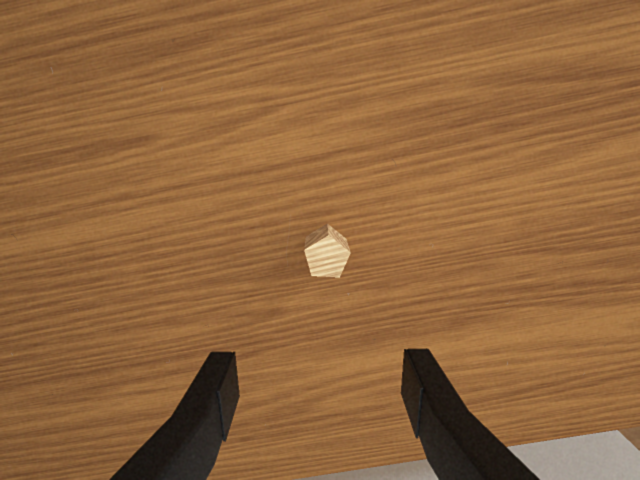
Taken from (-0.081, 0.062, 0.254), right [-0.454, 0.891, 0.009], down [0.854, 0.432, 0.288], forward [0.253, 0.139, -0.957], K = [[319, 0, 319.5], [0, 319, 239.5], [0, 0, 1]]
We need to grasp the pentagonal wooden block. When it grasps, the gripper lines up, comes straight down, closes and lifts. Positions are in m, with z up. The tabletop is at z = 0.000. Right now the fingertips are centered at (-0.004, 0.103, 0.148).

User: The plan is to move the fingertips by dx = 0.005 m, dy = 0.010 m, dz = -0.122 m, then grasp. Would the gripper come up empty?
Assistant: No
